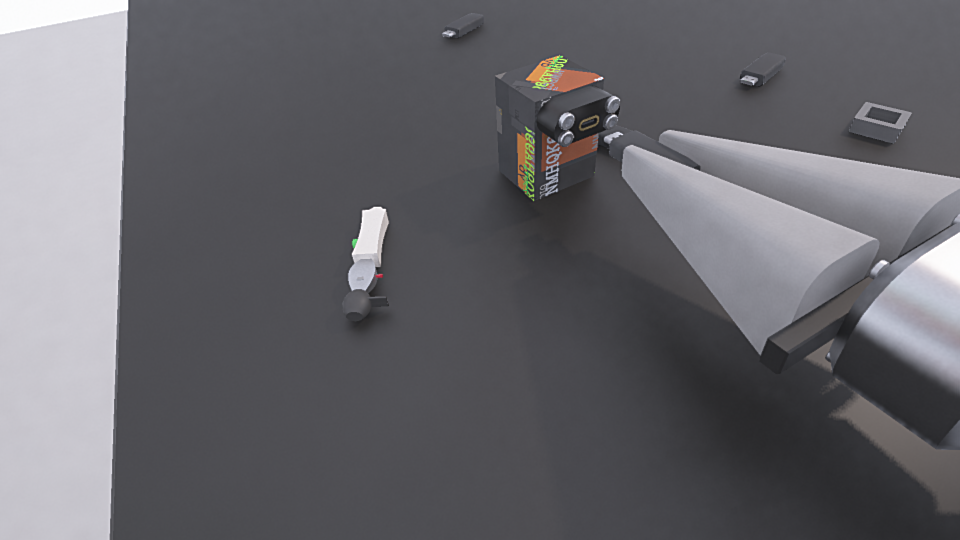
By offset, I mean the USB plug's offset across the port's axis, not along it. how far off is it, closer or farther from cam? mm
farther, 3.9 mm
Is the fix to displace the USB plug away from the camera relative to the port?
No
